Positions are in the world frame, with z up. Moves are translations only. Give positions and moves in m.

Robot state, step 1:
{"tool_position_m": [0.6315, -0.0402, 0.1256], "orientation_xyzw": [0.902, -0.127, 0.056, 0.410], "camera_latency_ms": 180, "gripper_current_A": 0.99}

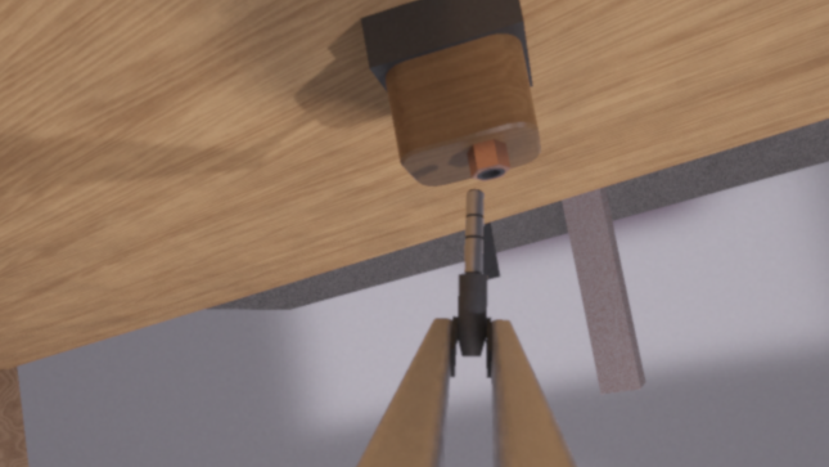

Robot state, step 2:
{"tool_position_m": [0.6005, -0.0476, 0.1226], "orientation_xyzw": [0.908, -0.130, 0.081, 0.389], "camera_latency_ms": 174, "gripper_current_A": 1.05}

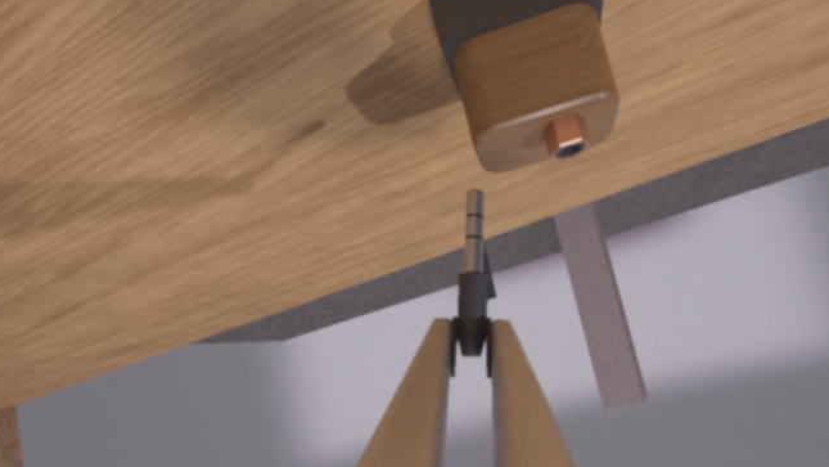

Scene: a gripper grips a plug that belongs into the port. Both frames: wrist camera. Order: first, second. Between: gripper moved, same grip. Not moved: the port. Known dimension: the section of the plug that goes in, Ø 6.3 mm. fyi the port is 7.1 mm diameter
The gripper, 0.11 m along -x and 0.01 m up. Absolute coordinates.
[0.4905, -0.0476, 0.1326]
